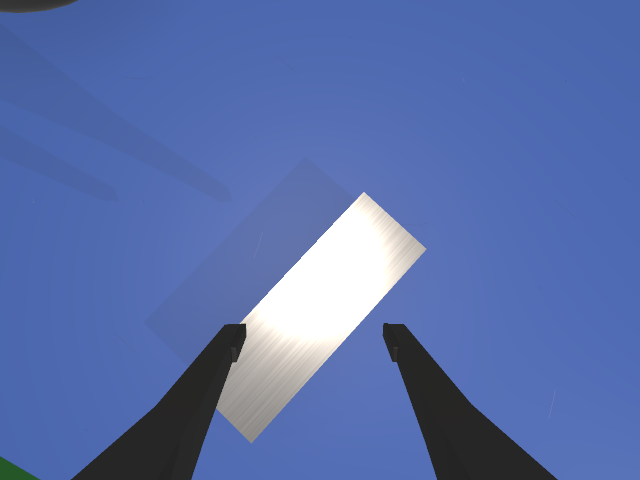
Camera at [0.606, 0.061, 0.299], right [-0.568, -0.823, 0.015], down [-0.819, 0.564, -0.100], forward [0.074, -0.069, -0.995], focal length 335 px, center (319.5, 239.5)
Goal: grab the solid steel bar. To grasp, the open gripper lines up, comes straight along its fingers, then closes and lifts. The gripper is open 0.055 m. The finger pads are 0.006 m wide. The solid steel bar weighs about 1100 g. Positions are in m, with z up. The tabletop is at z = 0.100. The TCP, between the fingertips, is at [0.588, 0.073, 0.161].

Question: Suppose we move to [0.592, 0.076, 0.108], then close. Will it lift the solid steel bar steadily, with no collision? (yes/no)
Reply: no
